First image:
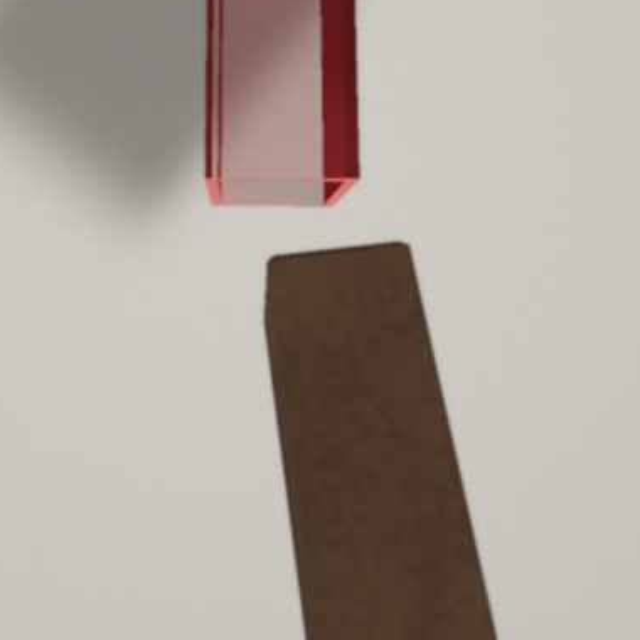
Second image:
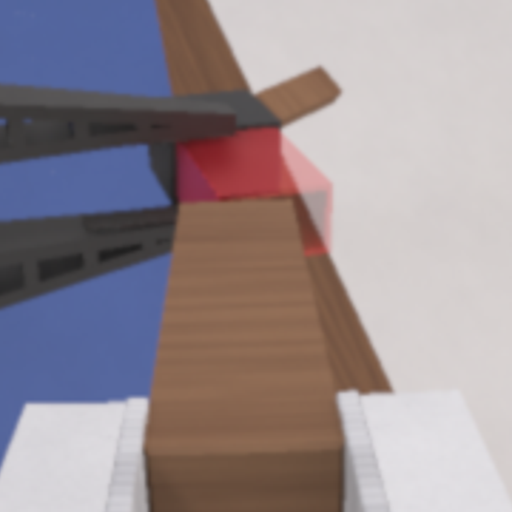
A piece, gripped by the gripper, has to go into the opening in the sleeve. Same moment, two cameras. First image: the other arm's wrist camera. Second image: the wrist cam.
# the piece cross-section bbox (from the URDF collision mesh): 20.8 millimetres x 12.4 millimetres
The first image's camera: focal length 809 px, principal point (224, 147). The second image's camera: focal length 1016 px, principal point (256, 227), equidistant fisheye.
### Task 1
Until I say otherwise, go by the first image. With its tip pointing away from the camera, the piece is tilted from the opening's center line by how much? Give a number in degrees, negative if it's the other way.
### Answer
15

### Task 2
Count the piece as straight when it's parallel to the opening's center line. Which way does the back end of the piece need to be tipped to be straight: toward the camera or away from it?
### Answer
The back end needs to be tipped away from the camera.

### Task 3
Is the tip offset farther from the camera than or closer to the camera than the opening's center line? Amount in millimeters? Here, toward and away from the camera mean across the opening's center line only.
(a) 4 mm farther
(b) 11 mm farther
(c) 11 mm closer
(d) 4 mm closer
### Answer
c

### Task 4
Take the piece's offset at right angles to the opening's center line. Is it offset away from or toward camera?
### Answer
Toward

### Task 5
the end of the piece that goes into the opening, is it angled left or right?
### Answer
left

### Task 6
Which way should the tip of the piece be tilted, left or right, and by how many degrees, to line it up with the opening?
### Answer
Right, 8 degrees

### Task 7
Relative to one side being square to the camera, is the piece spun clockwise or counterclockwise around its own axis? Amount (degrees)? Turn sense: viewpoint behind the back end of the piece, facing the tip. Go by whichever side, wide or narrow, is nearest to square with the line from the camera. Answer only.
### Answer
clockwise, 8 deg

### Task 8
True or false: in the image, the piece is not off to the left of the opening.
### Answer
True
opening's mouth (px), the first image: (276, 194)
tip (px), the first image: (326, 280)
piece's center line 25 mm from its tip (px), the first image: (375, 567)
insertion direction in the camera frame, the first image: [0.01, -0.98, 0.19]
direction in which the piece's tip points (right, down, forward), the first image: [-0.11, -0.89, 0.44]
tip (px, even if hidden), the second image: (237, 232)
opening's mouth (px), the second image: (276, 225)
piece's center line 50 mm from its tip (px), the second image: (240, 337)
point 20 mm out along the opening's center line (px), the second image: (310, 267)
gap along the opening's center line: 10 mm
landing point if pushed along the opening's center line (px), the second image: (223, 212)
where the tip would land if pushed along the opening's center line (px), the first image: (325, 179)

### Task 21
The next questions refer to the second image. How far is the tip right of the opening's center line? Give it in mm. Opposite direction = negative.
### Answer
-11

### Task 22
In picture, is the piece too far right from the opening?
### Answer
No
